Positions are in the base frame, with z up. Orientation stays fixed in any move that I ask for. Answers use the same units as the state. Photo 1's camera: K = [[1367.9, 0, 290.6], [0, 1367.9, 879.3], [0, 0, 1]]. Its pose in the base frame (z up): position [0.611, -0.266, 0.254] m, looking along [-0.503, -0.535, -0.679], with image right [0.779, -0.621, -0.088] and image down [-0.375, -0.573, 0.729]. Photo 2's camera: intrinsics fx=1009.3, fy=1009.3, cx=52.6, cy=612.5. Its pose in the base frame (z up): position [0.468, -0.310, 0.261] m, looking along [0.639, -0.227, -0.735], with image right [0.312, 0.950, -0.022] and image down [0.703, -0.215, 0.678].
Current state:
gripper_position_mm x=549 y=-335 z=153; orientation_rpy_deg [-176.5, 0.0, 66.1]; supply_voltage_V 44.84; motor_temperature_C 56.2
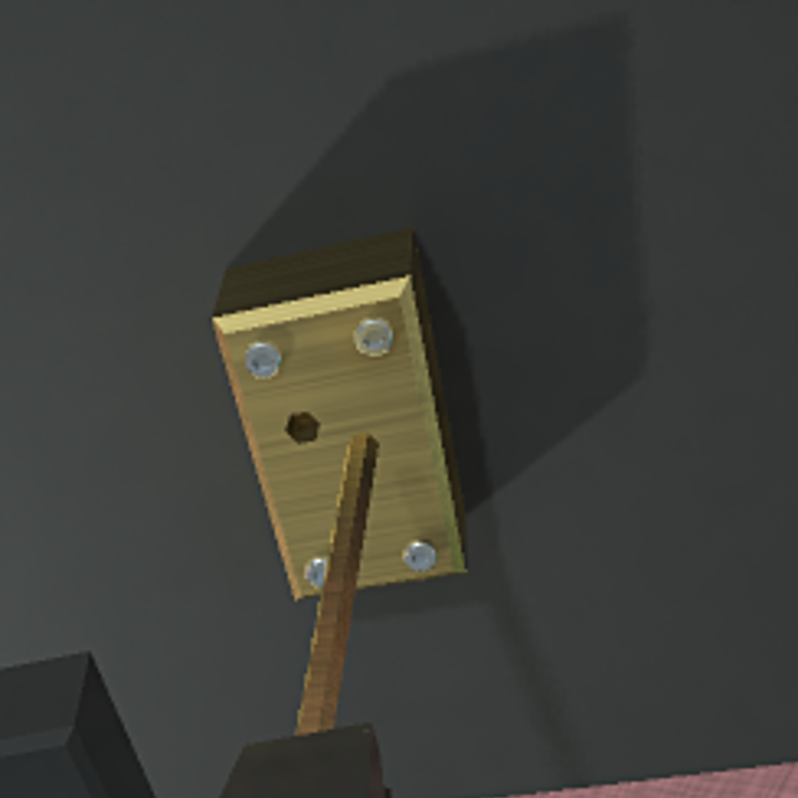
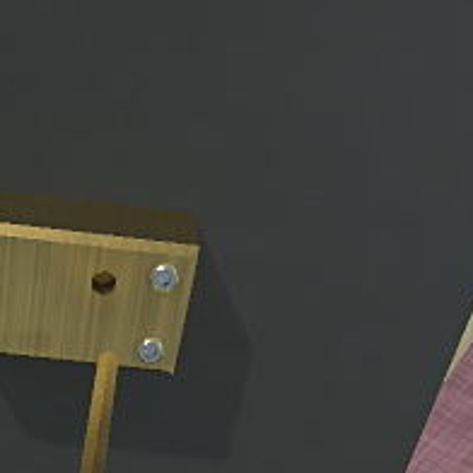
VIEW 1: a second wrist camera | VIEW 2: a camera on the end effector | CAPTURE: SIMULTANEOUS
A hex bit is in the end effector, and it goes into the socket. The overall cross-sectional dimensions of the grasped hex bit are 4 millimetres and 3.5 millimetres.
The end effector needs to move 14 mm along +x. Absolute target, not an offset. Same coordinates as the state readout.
x=563 y=-335 z=153

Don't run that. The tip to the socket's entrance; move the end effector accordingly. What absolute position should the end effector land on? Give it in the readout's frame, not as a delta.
x=540 y=-333 z=142

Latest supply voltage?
44.84 V
